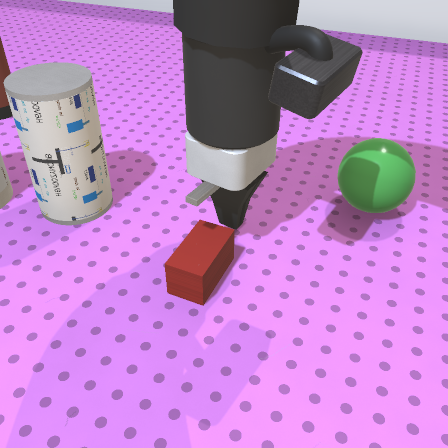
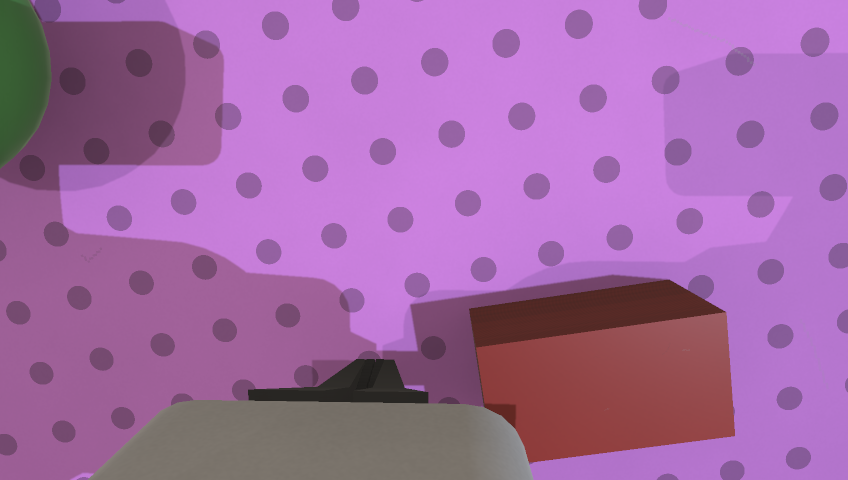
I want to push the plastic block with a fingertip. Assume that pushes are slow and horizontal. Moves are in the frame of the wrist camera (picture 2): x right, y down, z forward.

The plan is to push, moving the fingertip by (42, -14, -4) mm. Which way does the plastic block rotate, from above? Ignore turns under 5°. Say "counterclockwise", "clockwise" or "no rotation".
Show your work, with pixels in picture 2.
The push goes from (375, 387) to (532, 338).
In picture 2, it goes mostly right.
The center of mass is at (588, 365). Projected to the push's height, it's at (583, 358).
The push's line passes above the center of mass.
Pushing right, above the center of mass, turns it clockwise.
Answer: clockwise
